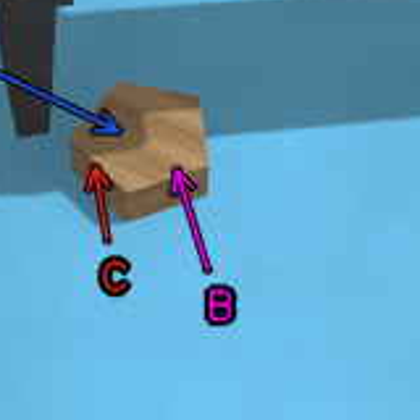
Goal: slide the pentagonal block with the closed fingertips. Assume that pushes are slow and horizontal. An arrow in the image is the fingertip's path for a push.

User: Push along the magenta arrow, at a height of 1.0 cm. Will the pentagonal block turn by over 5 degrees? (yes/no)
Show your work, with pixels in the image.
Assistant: The push goes from [207, 270] to [176, 170].
In the image, it goes mostly up.
The center of mass is at [144, 149]. Projected to the push's height, it's at [144, 144].
The push's line passes right of the center of mass.
Pushing up, right of the center of mass, turns it counterclockwise.
Answer: yes
